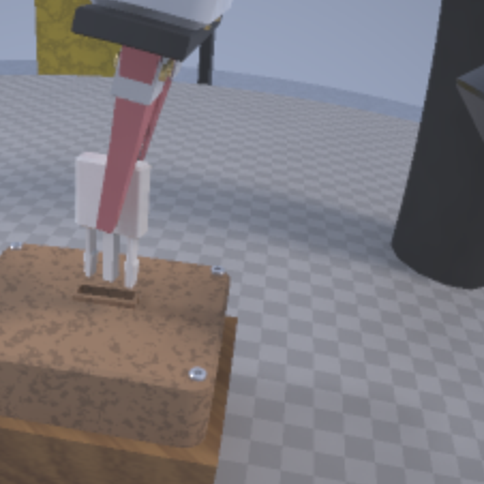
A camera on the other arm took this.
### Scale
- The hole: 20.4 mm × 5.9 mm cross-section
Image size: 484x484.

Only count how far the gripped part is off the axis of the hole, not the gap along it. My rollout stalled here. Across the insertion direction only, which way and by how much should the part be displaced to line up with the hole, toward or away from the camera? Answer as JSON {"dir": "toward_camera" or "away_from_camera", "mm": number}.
{"dir": "away_from_camera", "mm": 8}
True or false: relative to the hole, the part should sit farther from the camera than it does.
True
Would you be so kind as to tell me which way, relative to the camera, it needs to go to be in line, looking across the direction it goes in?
Away from the camera
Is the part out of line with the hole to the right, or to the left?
right
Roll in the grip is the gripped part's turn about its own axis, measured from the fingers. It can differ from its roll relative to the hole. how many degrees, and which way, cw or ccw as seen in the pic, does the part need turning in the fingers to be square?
14.5° ccw
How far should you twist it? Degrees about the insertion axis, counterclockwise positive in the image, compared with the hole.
+14.5
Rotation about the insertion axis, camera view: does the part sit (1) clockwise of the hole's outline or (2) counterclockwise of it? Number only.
1
